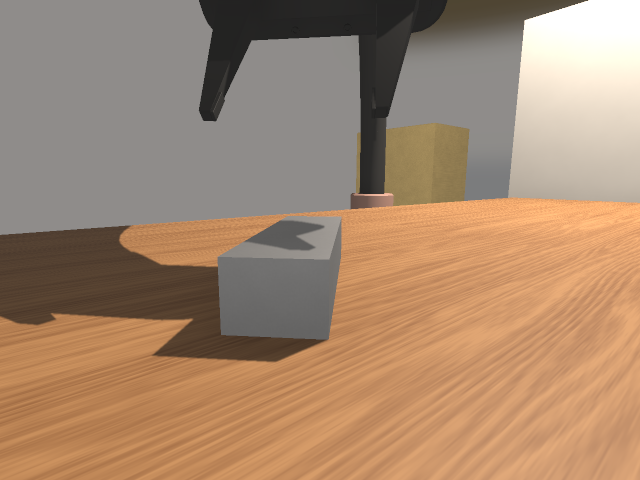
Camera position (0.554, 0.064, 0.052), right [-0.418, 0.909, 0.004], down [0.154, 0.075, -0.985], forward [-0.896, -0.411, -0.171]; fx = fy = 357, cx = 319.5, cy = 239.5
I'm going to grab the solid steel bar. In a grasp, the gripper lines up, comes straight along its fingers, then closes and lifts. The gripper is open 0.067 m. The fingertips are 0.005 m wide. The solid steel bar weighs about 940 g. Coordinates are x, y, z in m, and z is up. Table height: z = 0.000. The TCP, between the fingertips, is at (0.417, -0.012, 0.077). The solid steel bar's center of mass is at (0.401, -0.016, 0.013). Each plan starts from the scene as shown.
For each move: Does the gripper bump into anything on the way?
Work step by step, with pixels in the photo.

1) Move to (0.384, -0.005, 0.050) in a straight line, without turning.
Path of the gripper's tip: (290, 115) to (336, 181)
Height above the table: 0.077 m to 0.050 m
Nothing is in the way.
Answer: No.

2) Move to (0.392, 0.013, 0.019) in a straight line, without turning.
Path of the gripper's tip: (290, 115) to (362, 247)
Height above the table: 0.077 m to 0.019 m
After 0.058 m, a finger hits the solid steel bar at (282, 230).
Answer: Yes.

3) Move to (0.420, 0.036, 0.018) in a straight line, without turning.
Path of the gripper's tip: (290, 115) to (398, 266)
Height above the table: 0.077 m to 0.018 m
After 0.065 m, a finger hits the solid steel bar at (294, 241).
Answer: Yes.
